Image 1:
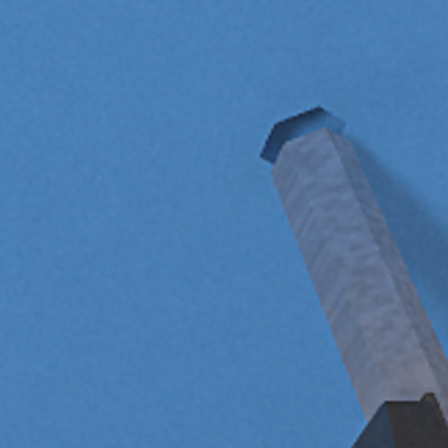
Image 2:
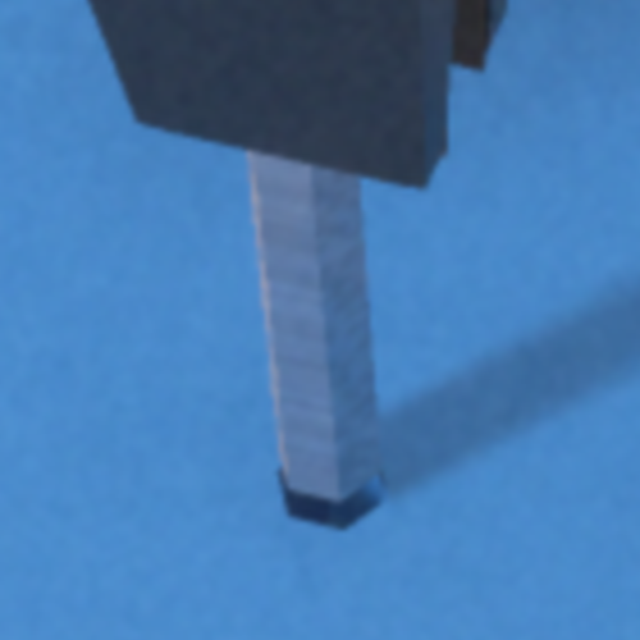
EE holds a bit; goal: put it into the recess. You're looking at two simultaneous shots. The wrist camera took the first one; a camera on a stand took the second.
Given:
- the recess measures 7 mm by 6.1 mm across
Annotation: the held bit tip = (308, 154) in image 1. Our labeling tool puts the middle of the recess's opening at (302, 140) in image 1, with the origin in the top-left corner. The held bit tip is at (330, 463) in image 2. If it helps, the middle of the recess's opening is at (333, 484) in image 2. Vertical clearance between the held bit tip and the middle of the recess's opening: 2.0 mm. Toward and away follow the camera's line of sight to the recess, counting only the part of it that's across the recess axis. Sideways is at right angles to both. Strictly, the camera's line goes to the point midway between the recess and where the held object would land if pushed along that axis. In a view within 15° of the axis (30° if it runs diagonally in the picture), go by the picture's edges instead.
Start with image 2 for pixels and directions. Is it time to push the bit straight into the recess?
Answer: Yes. It's lined up and straight, so slide it straight in.
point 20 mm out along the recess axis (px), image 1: (371, 307)
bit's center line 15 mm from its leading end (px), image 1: (360, 279)
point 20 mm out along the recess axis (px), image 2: (313, 258)
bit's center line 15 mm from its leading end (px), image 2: (315, 293)
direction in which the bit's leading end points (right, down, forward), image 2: [0.06, 0.55, 0.83]
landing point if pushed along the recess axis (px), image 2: (332, 484)
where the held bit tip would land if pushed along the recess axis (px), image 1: (302, 139)
